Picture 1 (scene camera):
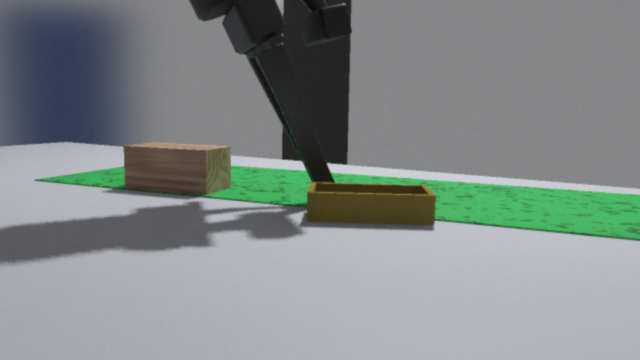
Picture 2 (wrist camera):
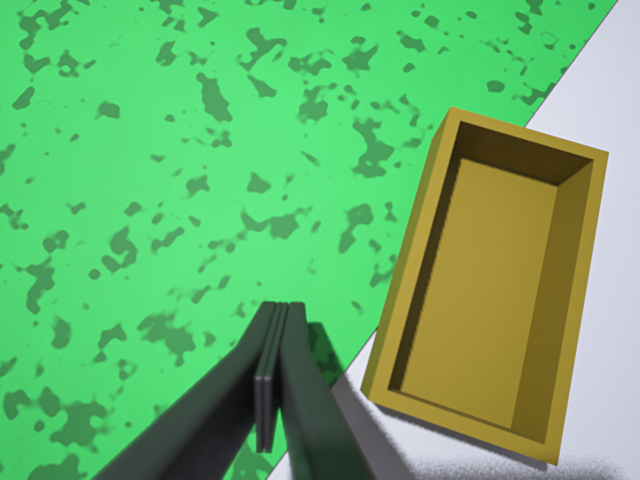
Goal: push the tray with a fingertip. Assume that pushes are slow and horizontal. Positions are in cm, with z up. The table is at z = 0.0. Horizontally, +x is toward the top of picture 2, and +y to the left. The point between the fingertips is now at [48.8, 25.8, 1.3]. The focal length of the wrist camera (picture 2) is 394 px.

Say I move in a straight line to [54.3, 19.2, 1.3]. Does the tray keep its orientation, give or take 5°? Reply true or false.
false
